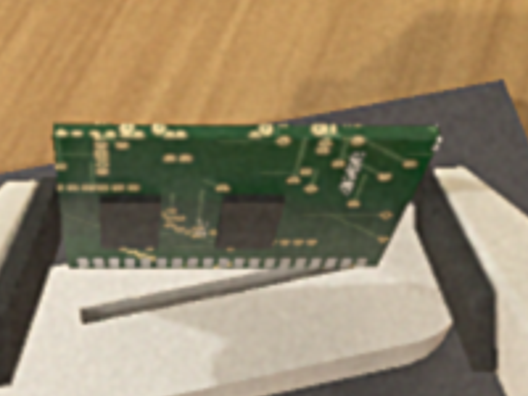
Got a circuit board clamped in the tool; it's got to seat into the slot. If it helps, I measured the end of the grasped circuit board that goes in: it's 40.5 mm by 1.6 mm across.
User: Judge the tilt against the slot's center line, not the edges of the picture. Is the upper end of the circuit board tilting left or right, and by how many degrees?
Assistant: Right, 4 degrees

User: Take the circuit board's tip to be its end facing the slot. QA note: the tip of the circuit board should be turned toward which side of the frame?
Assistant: Right

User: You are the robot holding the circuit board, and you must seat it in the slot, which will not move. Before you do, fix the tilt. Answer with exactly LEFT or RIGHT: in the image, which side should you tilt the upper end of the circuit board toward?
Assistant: LEFT

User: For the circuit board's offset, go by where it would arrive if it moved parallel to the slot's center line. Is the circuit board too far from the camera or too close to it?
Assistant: Too far from the camera, by 0.8 mm.

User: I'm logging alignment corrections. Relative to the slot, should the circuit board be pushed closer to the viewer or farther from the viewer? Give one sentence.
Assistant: It should be pushed closer to the viewer.

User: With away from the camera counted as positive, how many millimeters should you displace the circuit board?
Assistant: -0.8 mm

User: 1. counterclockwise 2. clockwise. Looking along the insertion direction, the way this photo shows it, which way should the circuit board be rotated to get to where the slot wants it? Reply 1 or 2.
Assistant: 1

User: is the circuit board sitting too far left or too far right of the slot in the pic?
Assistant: too far left

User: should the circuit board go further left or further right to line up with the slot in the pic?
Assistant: further right

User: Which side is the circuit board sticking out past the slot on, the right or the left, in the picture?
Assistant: left
